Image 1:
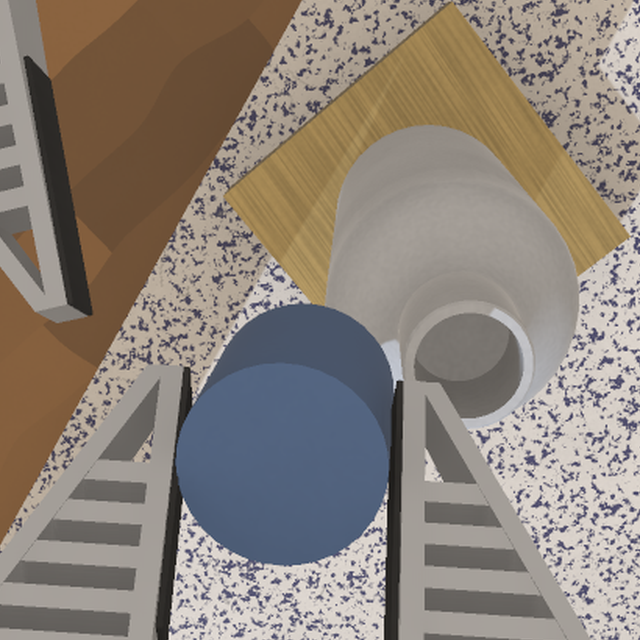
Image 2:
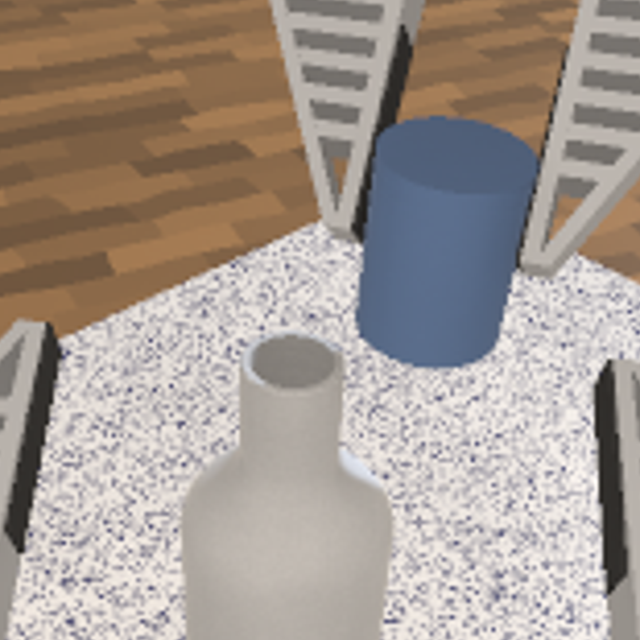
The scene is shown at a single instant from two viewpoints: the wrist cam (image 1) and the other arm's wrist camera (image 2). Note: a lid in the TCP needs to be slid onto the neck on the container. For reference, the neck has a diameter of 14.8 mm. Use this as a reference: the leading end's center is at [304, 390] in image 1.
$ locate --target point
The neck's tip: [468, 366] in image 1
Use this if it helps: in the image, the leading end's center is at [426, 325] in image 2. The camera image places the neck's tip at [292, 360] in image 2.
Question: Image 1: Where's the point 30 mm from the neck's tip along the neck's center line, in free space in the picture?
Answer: [493, 451]
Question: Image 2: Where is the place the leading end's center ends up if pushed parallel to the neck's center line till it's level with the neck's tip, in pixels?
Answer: [418, 386]
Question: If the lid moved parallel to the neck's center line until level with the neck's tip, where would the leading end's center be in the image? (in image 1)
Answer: [307, 366]
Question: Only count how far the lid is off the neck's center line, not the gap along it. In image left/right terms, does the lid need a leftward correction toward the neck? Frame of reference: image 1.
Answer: No
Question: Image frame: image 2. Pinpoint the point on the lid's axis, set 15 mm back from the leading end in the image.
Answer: [444, 225]
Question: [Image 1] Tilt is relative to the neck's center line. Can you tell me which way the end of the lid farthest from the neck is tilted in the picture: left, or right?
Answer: Left
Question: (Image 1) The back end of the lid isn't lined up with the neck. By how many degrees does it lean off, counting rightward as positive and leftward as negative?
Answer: -2.2°
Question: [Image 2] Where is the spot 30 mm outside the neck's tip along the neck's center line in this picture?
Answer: [299, 164]
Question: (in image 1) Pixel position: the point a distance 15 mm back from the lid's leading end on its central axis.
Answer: [291, 433]
